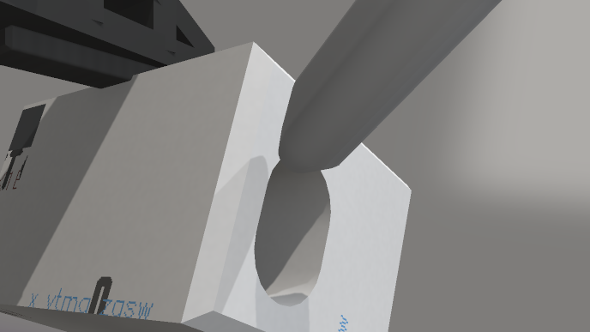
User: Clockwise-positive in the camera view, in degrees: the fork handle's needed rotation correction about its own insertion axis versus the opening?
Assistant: -7°

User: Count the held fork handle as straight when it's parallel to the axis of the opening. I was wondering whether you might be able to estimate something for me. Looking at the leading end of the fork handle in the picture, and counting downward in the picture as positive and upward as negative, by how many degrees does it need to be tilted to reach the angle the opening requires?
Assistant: -28°

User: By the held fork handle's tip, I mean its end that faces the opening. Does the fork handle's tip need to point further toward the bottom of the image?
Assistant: No

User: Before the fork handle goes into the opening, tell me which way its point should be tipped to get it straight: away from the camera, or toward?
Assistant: Toward

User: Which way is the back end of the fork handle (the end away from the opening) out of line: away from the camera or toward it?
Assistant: Toward it

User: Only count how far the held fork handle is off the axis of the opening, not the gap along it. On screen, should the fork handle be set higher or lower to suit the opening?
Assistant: lower

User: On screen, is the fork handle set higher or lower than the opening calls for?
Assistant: higher

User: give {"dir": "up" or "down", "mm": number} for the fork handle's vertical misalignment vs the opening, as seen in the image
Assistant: {"dir": "up", "mm": 8}

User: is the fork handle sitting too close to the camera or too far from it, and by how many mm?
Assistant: too close to the camera, 3 mm

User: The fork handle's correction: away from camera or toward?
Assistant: Away from the camera.

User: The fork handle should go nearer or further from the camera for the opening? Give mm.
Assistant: Further, 3 mm.
